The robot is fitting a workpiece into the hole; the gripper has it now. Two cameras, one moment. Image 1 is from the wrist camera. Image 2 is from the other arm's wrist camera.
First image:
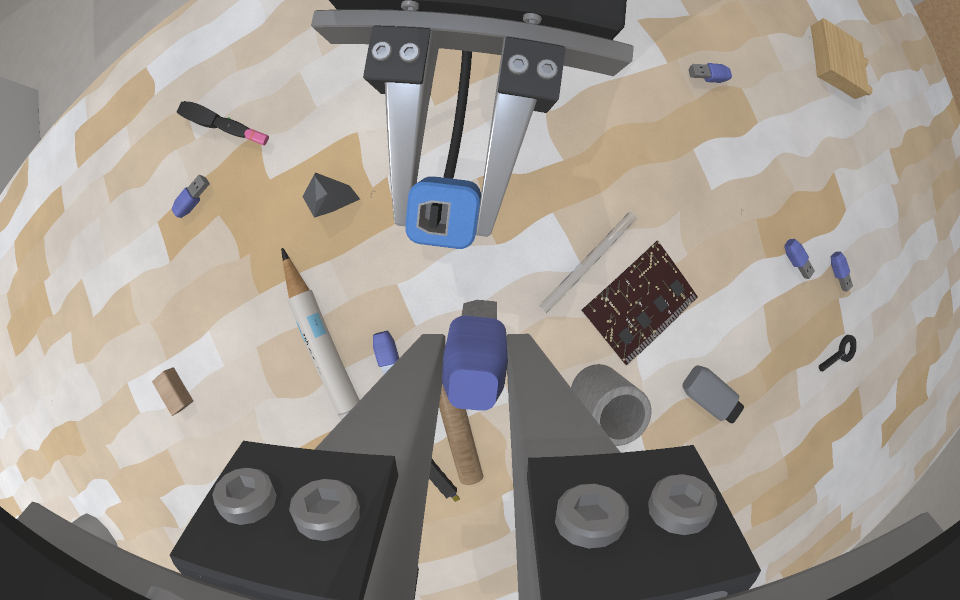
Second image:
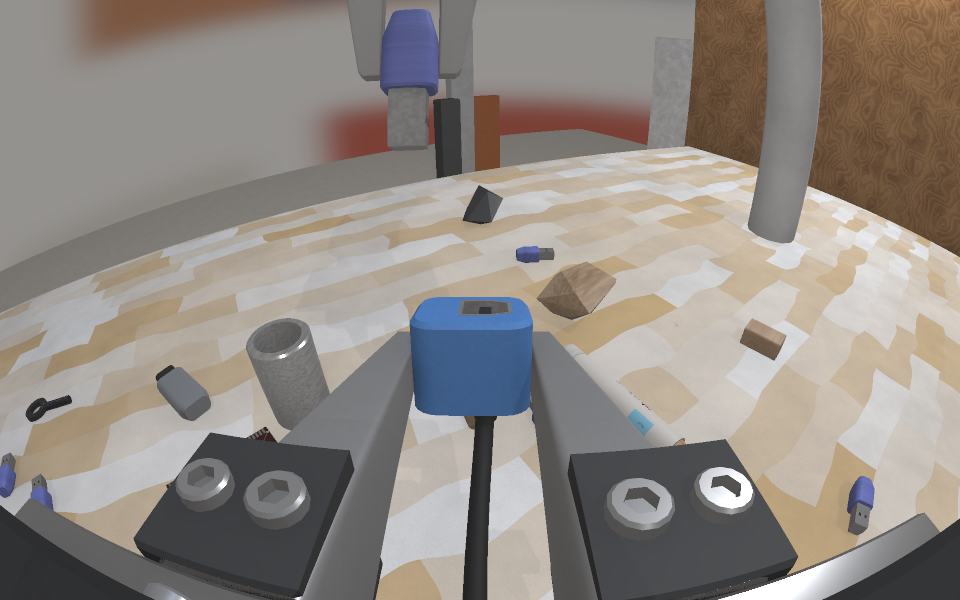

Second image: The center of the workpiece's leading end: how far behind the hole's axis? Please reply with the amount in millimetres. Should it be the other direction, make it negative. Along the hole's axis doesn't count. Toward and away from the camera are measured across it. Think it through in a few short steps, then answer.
The second image: tip at x=408, y=148, hole at x=485, y=307
The first image: tip at x=478, y=315, hole at x=433, y=217
Let g be the gap along the axis, d the offset away from the second image's camera, and s the offset to the right in the second image
s ≈ -13.9 mm
In the second image it looks 31.9 mm out along the axis: 0.96 g + 0.27 d + 0.03 s = 31.9
In the first image it looks 12.7 mm out along the axis: 0.24 g + 0.82 d + 0.53 s = 12.7
Solving: g = 29.2 mm, d = 15.9 mm
So: +15.9
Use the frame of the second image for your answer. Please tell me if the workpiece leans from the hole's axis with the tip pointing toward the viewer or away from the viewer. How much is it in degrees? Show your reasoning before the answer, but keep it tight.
If it were straight, the workpiece would be seen about 96° from end-on
It's seen about 96° from end-on
Its tail end leans 96 - 96 = 0°
So: 0°
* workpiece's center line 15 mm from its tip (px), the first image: x=476, y=348
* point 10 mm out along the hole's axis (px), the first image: x=428, y=225
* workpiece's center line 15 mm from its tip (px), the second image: x=410, y=78
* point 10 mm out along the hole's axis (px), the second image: x=485, y=250
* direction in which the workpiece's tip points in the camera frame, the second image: [-0.01, 0.97, 0.23]
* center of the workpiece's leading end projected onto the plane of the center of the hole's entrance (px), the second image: x=411, y=288
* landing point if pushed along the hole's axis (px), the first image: x=481, y=273
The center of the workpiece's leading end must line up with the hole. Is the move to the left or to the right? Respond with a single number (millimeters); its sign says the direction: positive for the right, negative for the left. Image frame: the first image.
-17.5
